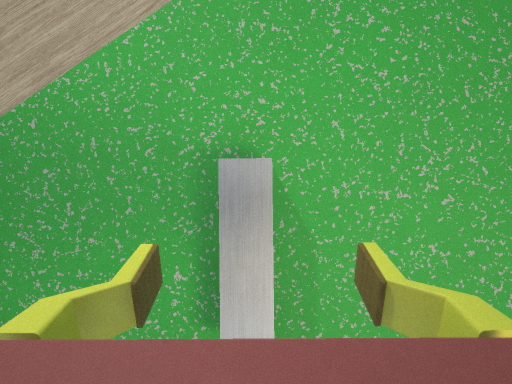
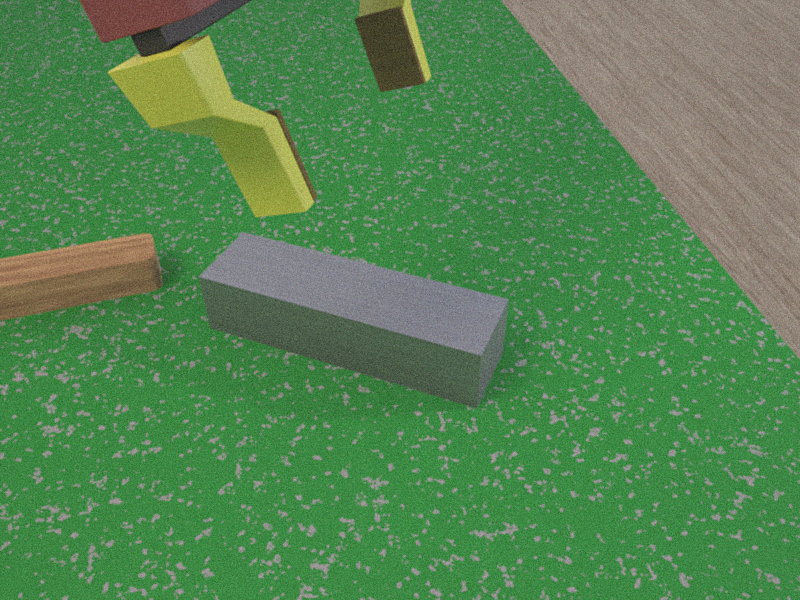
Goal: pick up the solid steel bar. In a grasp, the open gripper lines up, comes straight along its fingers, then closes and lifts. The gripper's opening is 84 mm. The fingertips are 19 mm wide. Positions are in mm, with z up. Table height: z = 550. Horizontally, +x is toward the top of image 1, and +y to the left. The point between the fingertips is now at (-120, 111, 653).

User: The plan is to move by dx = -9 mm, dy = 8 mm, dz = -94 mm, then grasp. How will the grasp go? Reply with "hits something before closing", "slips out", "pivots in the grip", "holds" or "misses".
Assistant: holds

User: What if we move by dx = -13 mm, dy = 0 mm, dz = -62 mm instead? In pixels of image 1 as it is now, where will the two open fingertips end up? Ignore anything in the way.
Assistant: (189, 265) and (326, 264)

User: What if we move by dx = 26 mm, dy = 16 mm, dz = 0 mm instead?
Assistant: (123, 203) and (317, 202)

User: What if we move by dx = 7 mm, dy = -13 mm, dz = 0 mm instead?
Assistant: (191, 248) and (386, 246)
